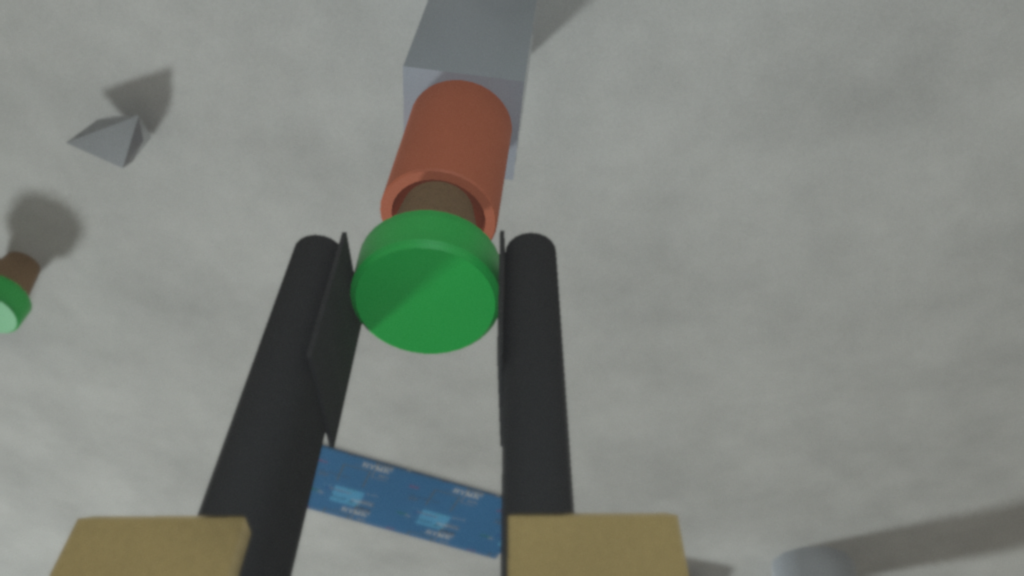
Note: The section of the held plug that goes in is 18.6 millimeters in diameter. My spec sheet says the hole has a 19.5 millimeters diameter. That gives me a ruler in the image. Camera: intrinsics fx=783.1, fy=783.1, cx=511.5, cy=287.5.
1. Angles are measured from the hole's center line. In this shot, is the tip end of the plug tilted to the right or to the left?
It's tilted to the left.
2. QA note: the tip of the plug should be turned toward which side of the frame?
Right
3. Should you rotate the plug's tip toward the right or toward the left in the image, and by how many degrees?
Toward the right, 3.5°
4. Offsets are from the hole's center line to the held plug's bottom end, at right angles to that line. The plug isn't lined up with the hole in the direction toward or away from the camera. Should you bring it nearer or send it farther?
Farther
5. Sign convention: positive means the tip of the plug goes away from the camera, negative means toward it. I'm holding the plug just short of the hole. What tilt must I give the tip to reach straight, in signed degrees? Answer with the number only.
-5.5
